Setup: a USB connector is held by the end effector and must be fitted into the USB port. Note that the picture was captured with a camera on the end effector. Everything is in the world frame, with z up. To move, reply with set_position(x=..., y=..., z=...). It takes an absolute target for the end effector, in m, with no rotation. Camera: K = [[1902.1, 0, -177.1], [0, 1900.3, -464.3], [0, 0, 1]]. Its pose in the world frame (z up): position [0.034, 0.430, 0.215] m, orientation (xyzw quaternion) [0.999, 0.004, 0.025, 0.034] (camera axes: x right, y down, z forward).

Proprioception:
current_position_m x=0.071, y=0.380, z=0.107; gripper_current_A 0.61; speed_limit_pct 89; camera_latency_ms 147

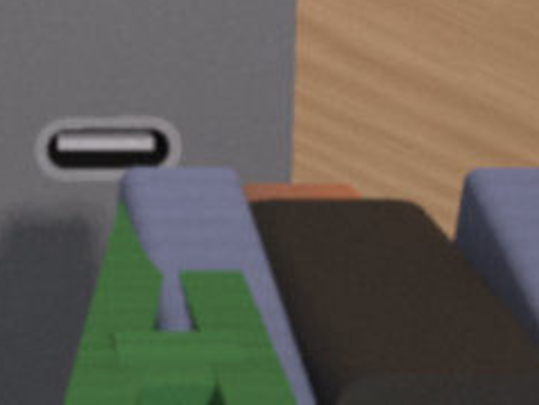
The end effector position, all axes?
x=0.071, y=0.380, z=0.107
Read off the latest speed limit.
89%
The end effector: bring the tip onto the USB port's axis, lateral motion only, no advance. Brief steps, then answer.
Now at x=0.071, y=0.380, z=0.107
Move by x=-0.010, y=-0.001, z=0.000
x: 0.071 - 0.010 = 0.061
y: 0.380 - 0.001 = 0.379
z: 0.107 + 0.000 = 0.107
So: set_position(x=0.061, y=0.379, z=0.107)
